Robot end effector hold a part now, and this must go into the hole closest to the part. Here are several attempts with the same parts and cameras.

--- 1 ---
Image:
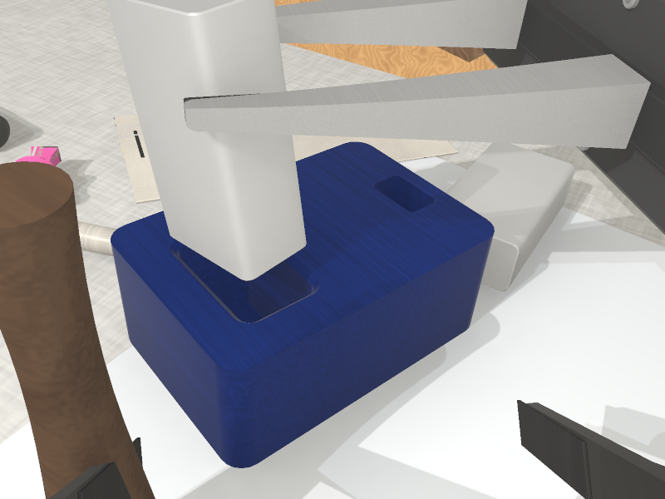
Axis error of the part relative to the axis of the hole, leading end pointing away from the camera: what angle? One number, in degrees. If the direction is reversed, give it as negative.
-4
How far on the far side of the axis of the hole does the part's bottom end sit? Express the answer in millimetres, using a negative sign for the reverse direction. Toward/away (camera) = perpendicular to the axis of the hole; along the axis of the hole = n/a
2.8
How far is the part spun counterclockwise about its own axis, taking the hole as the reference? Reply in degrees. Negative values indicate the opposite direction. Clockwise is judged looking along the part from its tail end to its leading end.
6
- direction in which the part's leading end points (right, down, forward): [0.09, 0.81, 0.58]

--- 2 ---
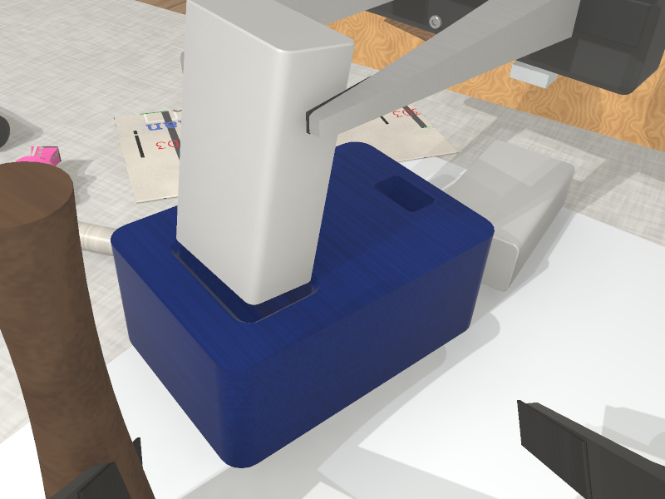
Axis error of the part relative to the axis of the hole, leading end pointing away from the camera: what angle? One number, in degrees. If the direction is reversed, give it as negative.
-3
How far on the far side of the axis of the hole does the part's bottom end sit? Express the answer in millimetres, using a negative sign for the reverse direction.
0.6
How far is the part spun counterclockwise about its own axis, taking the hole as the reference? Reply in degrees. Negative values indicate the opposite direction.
3
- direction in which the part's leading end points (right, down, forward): [-0.16, 0.81, 0.56]

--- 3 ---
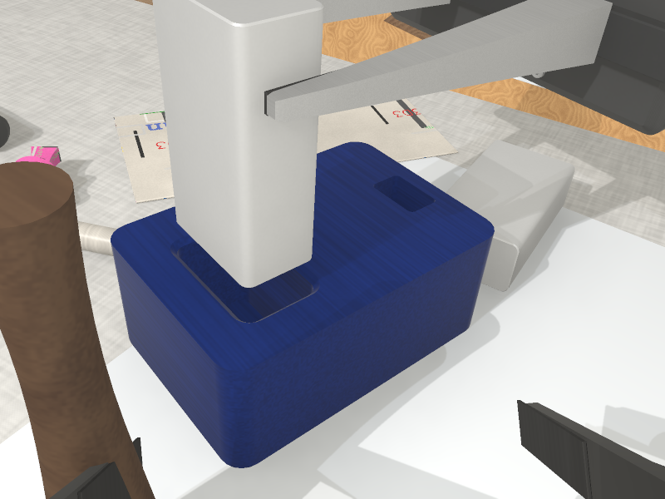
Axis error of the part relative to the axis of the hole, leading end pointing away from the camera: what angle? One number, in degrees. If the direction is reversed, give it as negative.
0
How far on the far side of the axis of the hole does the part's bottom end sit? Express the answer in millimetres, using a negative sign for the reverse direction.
0.0
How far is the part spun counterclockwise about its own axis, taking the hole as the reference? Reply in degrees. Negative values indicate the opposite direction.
0
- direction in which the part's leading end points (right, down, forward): [-0.06, 0.78, 0.63]

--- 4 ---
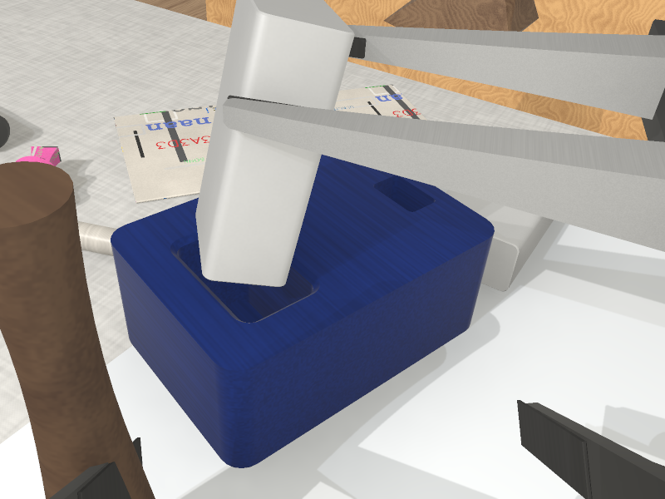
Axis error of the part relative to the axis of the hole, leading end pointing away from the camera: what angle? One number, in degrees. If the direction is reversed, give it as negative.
-8
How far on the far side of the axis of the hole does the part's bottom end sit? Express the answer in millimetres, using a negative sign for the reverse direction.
2.4
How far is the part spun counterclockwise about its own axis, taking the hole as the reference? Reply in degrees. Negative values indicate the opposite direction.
-28
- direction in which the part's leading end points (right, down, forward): [-0.26, 0.84, 0.47]

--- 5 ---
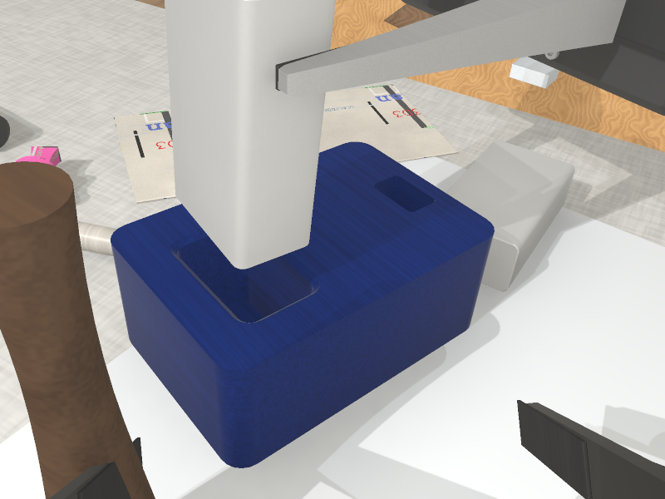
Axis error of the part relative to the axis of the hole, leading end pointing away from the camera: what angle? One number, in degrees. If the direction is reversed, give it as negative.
2
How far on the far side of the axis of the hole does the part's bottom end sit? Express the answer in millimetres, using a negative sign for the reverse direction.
0.5
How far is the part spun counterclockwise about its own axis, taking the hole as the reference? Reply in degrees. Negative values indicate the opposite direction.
-4
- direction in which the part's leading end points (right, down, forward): [-0.11, 0.75, 0.65]

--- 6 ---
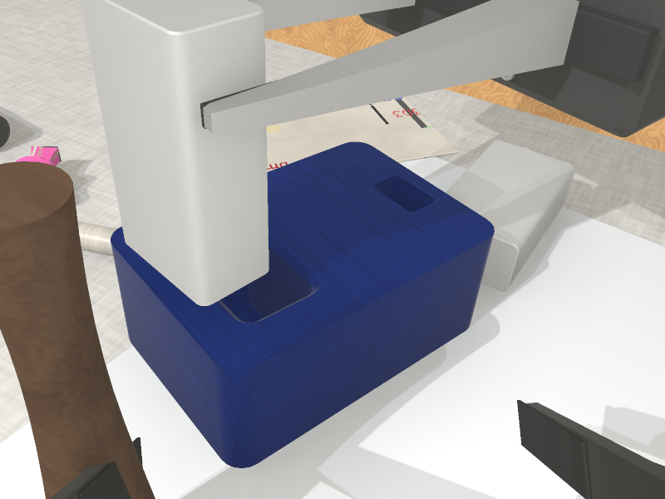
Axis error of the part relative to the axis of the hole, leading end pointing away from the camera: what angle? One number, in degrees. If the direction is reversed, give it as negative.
-1
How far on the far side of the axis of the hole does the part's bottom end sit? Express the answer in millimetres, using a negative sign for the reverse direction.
-6.9
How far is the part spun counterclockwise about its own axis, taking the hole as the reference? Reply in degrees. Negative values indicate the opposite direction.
5
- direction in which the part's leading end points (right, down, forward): [-0.04, 0.78, 0.62]

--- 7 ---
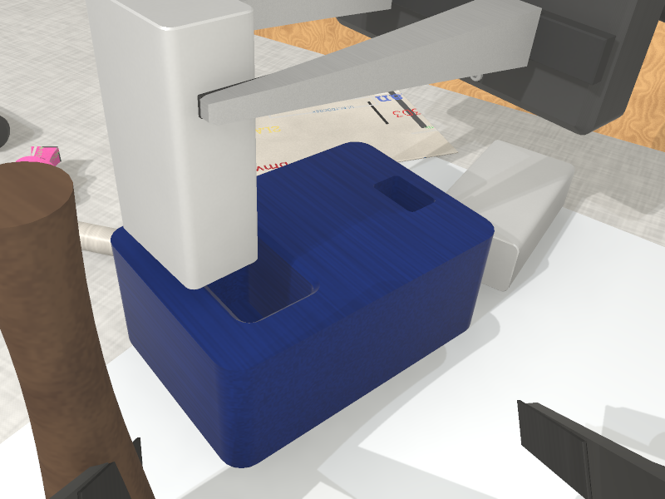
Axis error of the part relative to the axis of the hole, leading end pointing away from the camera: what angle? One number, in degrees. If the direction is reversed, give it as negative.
-1
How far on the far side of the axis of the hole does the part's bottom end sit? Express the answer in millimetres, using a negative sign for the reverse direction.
3.6
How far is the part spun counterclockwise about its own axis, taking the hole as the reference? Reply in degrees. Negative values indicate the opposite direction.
3
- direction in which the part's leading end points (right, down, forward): [-0.05, 0.79, 0.62]

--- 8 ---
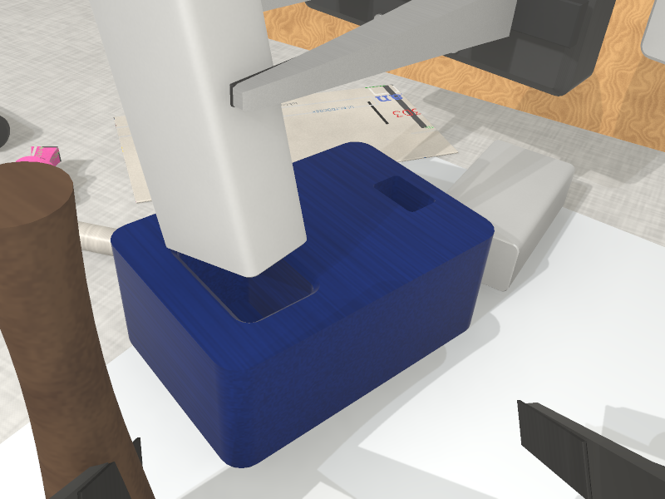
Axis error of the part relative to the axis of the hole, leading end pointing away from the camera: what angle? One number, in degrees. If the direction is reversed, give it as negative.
-11
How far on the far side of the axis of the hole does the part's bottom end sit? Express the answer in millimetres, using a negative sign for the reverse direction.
-1.3
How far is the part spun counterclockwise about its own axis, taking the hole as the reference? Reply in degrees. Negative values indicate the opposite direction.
11
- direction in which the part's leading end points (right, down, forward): [0.15, 0.86, 0.49]
